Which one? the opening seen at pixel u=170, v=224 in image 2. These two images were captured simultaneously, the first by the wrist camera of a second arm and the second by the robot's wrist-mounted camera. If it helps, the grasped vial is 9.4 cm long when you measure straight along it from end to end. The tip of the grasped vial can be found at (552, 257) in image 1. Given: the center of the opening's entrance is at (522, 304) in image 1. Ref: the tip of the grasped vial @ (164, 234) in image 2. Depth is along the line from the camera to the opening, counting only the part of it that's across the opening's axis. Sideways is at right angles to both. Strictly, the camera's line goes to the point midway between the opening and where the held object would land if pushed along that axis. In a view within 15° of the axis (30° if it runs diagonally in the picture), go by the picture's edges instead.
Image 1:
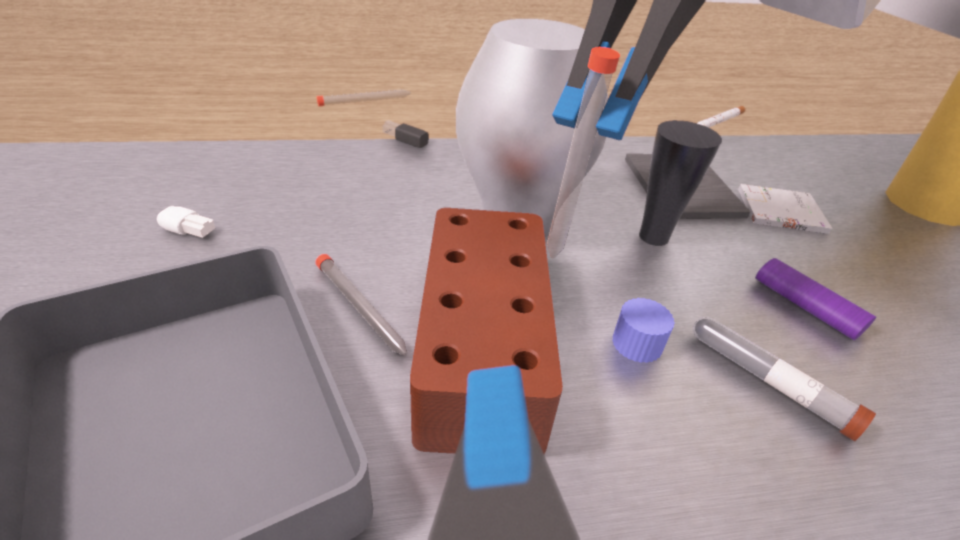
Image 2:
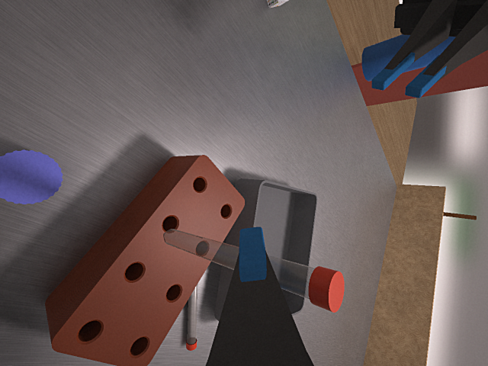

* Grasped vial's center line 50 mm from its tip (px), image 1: (576, 164)
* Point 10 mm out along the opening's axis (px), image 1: (525, 288)
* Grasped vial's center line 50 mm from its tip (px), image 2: (224, 254)
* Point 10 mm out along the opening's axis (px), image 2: (178, 227)
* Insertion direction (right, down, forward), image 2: [-0.70, -0.05, 0.71]
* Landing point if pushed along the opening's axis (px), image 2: (148, 226)
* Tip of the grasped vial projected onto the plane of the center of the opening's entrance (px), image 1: (545, 293)

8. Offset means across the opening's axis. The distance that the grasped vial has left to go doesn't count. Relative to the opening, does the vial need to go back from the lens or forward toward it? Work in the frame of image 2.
Back from the lens, 13.0 mm.

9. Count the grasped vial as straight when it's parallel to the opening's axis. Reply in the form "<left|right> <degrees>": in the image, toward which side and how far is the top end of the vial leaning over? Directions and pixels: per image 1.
right 3

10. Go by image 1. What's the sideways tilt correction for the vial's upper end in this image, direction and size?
Left, 3°

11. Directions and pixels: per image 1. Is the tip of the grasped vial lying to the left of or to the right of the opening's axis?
Right
